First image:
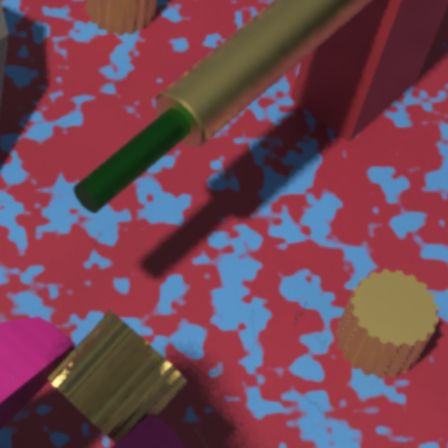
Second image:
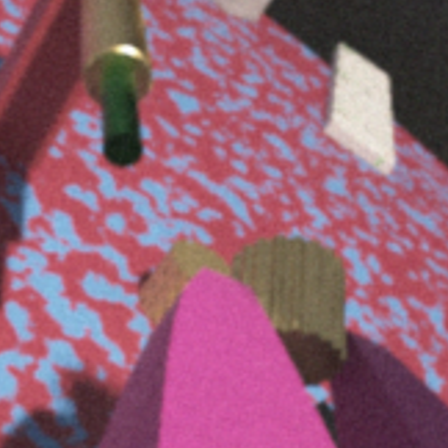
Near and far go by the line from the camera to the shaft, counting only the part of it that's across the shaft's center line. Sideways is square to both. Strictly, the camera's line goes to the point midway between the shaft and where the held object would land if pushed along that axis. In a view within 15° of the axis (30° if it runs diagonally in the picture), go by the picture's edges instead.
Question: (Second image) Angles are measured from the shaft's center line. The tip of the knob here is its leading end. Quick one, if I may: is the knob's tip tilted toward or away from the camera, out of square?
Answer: Toward
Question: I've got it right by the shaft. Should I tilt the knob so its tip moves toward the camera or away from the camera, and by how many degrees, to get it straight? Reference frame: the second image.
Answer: Tip away from the camera, 15.1°
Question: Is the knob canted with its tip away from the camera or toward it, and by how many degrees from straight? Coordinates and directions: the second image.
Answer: Tip toward the camera, 15.1°
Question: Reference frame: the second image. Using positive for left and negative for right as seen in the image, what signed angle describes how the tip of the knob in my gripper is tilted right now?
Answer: -12.7°
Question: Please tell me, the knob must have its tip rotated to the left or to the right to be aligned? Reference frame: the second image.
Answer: To the left.
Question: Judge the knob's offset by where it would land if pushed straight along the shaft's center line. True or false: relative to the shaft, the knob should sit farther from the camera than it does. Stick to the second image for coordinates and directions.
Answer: False
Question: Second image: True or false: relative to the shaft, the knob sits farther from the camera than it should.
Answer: True
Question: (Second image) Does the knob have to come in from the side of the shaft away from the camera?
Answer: Yes
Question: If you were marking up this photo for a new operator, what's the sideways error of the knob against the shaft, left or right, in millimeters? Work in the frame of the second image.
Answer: Right, 22.4 mm
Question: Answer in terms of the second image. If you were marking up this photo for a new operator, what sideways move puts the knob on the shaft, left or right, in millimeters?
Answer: Left, 22.4 mm
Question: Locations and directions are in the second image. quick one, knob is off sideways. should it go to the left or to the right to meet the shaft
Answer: to the left
